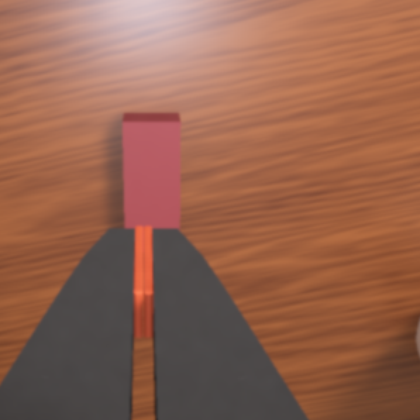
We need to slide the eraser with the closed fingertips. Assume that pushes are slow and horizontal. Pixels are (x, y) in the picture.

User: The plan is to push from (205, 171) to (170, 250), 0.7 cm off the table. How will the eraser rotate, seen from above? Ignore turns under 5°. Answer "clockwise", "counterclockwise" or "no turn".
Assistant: clockwise
